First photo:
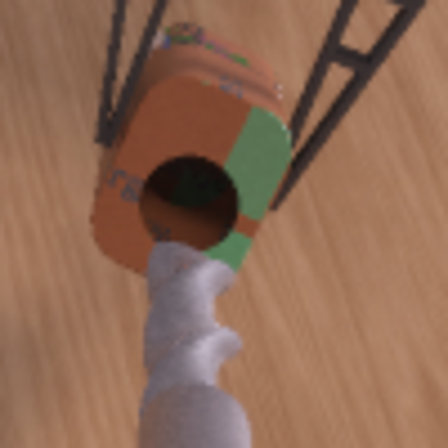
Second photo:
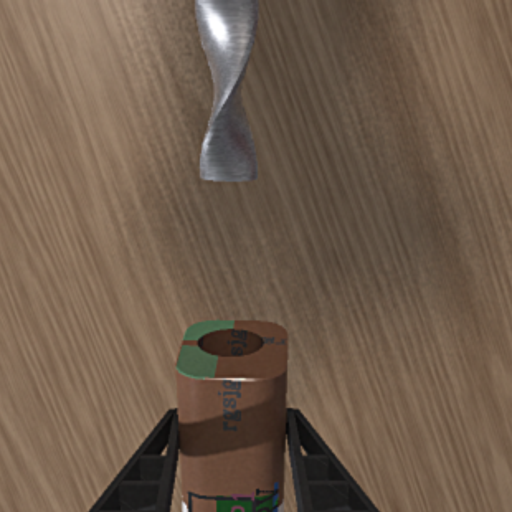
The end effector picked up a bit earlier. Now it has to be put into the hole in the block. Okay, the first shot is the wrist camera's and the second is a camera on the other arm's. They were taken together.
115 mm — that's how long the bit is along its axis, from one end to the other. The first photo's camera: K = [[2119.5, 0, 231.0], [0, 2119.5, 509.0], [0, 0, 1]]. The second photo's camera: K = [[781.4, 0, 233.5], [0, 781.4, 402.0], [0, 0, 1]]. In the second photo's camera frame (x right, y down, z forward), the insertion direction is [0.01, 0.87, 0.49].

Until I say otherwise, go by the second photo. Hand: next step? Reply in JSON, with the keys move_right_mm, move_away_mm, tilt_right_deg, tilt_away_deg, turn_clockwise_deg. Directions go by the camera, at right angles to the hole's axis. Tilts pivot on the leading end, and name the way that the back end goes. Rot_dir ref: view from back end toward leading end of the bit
{"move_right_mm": 0.0, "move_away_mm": 0.0, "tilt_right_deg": 0, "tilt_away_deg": 0, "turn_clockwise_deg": 0}
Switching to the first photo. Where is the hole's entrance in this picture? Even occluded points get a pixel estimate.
[189, 204]
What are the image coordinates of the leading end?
[190, 268]
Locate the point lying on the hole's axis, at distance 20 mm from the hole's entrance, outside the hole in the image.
[189, 239]
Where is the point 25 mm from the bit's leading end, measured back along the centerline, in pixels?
[191, 324]
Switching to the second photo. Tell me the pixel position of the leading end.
[228, 178]
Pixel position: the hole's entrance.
[230, 342]
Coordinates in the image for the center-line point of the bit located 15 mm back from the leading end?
[227, 96]
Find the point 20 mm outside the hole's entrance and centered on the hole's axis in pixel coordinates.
[229, 253]
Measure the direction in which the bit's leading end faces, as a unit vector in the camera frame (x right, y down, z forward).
[0.01, 0.87, 0.49]
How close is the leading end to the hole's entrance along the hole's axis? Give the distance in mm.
35 mm
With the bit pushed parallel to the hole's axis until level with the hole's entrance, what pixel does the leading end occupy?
[230, 342]
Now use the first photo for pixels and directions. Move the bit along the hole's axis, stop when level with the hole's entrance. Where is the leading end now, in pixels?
[189, 204]
